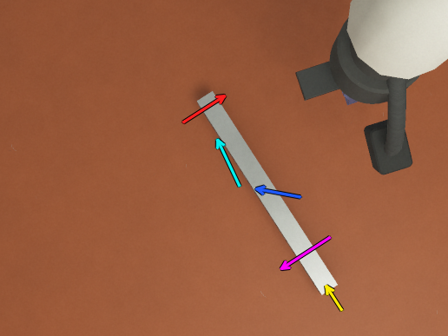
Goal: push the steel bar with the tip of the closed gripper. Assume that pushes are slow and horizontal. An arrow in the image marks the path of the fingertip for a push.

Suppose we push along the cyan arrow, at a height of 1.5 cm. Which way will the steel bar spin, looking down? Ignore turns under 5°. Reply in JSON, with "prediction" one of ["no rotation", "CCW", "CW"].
{"prediction": "no rotation"}
